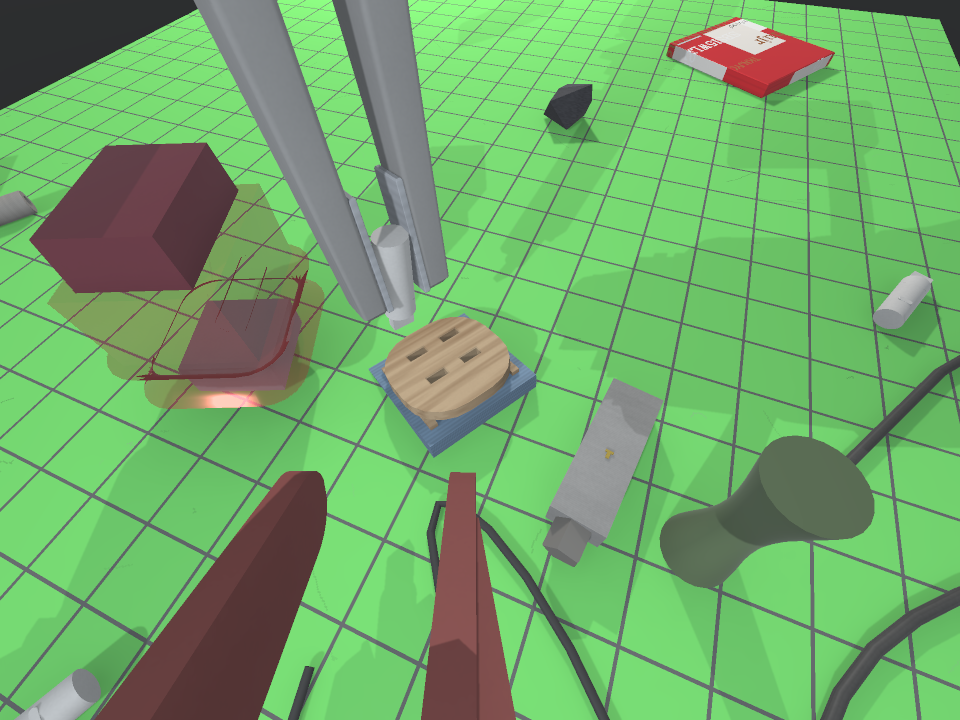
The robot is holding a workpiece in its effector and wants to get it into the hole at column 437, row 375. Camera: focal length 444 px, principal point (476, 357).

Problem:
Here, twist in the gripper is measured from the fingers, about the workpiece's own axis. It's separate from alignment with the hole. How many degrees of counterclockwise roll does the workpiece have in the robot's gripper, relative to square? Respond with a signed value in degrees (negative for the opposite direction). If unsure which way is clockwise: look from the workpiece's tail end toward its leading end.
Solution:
-0.3
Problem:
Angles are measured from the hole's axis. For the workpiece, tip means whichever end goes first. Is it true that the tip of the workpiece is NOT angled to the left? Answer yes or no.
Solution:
no
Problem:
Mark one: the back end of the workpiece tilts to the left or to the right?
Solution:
right
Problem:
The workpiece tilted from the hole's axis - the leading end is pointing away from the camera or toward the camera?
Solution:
away
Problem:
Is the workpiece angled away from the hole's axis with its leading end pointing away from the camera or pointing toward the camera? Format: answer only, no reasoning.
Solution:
away
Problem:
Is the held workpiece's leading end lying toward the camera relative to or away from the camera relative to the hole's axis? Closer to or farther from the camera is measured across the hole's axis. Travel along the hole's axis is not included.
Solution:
away
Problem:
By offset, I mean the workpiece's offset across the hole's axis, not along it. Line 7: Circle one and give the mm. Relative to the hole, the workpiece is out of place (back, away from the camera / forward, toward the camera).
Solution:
Back, away from the camera, 3 mm
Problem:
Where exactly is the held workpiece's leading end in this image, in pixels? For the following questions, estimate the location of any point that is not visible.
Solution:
(402, 323)
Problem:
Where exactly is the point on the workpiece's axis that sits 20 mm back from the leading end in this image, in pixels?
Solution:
(395, 276)
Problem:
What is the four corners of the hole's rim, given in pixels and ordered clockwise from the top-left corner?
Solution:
(426, 378), (443, 367), (448, 372), (430, 383)
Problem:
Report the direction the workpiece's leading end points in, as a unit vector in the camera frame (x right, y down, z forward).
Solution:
[-0.04, 0.60, 0.80]
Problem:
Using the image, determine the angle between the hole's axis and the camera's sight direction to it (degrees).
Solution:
41.6
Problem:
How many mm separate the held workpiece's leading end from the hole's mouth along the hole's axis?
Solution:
25 mm
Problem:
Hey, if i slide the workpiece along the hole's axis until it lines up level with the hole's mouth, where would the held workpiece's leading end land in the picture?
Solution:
(419, 373)
